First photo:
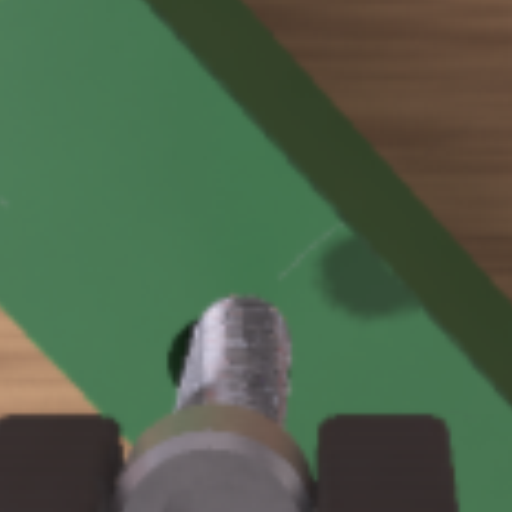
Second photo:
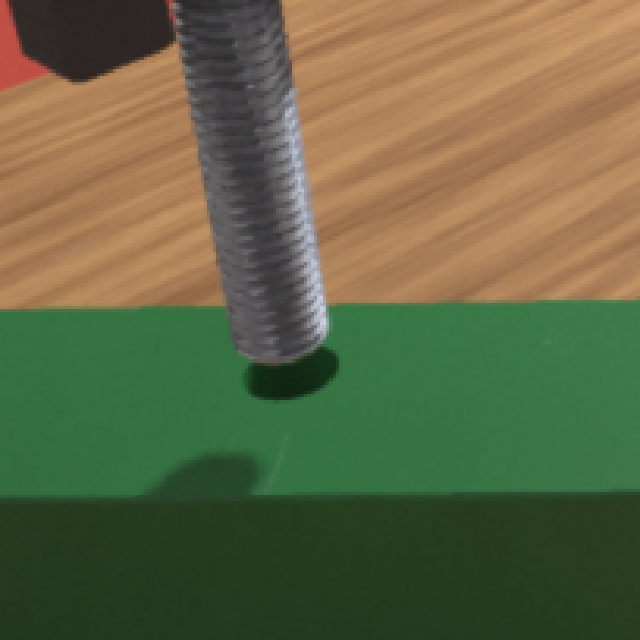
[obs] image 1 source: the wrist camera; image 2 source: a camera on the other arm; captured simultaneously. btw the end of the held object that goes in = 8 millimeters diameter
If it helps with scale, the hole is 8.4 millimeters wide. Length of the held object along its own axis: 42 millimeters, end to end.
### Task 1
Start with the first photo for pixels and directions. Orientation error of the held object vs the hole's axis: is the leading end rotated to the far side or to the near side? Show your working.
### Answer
If it were straight, the held object would be seen about 22° from end-on
It's seen about 16° from end-on
Its back end leans 22 - 16 = 6° to the near side, so its leading end points to the far side
=> far side

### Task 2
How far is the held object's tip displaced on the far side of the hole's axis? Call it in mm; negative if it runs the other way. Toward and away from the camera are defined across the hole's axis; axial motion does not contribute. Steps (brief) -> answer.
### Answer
The first photo: leading end at (242, 341), hole at (216, 362)
The second photo: leading end at (281, 335), hole at (290, 371)
Let g be the gap along the axis, d the offset away from the first photo's camera, and s the offset to the right in the first photo
s ≈ 1.9 mm
In the first photo it looks -2.0 mm out along the axis: 0.39 g + 0.92 d - 0.01 s = -2.0
In the second photo it looks 3.1 mm out along the axis: 0.83 g + 0.54 d - 0.17 s = 3.1
Solving: g = 7.6 mm, d = -5.4 mm
=> -5.4

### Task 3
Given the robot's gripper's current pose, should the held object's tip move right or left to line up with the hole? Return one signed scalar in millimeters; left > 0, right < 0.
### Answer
1.9
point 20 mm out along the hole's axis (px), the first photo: (198, 466)
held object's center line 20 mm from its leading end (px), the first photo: (229, 420)
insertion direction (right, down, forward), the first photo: [0.00, -0.22, 0.98]
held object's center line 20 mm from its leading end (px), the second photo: (248, 133)
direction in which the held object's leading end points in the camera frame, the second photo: [-0.02, 0.83, 0.56]
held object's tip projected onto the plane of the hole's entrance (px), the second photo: (297, 409)
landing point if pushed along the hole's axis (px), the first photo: (247, 306)
